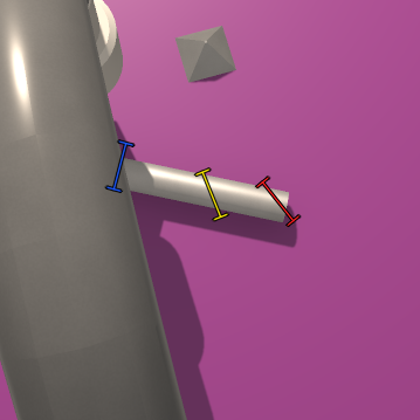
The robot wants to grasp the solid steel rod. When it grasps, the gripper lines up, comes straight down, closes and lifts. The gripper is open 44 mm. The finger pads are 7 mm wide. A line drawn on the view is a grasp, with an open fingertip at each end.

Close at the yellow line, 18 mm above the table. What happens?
It slips out of the fingers as they lift.
